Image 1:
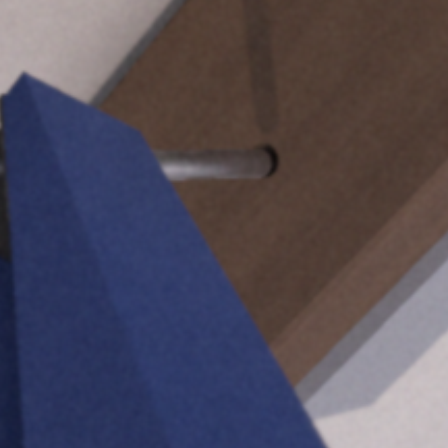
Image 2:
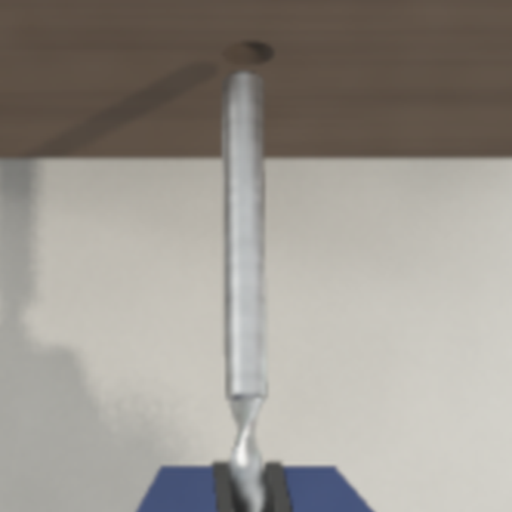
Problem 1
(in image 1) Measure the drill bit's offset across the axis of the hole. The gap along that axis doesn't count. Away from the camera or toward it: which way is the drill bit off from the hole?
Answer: toward
